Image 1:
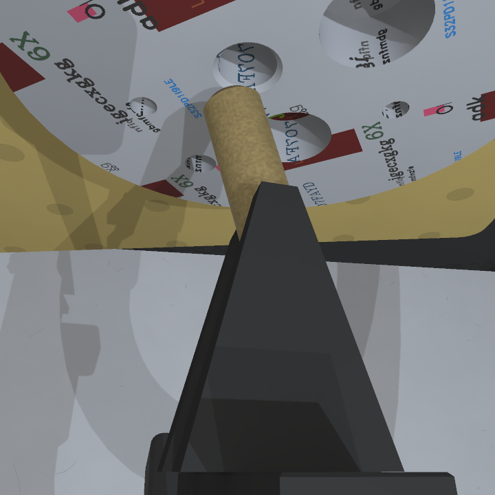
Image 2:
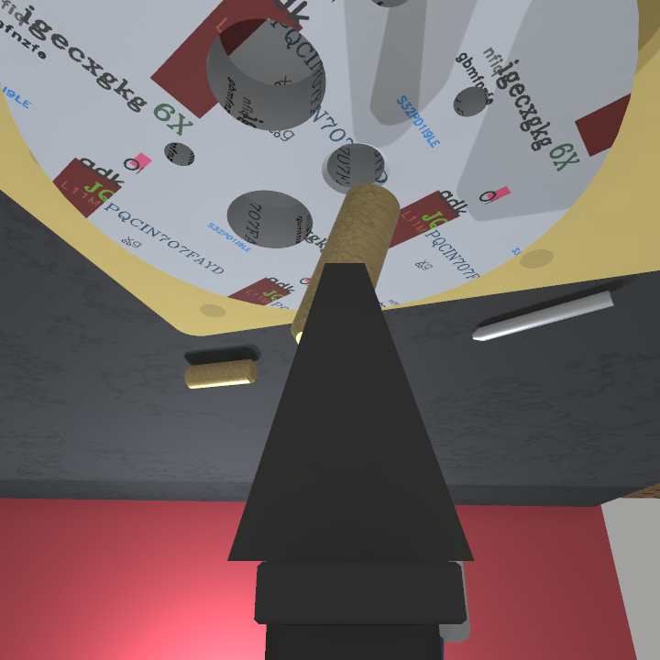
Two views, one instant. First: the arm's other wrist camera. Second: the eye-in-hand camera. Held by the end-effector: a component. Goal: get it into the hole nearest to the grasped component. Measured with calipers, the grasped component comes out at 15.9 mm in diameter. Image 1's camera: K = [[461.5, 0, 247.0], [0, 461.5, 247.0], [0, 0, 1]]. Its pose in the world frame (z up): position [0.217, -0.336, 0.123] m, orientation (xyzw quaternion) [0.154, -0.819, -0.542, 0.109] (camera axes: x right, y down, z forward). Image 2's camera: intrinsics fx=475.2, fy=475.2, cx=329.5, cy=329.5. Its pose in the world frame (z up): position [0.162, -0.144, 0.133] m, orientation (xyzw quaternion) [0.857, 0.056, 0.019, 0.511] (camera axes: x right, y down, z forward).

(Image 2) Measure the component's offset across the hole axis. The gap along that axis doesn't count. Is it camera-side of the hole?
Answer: No.
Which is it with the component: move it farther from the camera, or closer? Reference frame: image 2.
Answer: Move it closer to the camera, 0.6 mm.
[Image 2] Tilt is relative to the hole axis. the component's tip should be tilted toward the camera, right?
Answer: yes
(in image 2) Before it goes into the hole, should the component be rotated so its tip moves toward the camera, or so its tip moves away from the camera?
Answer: It should be rotated so its tip moves toward the camera.
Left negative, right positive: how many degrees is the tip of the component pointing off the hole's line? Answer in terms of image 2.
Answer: 16°
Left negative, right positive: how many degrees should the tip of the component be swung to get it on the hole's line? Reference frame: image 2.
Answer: -16°
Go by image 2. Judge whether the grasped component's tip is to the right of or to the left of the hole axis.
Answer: right
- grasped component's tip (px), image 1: [230, 99]
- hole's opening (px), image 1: [247, 70]
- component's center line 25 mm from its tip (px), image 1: [255, 181]
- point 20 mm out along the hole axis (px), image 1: [248, 127]
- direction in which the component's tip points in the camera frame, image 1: [-0.27, -0.93, 0.27]
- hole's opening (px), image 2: [355, 170]
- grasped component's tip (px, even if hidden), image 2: [373, 201]
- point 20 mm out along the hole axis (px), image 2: [355, 223]
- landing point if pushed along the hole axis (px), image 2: [373, 171]
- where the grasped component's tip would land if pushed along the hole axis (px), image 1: [230, 66]
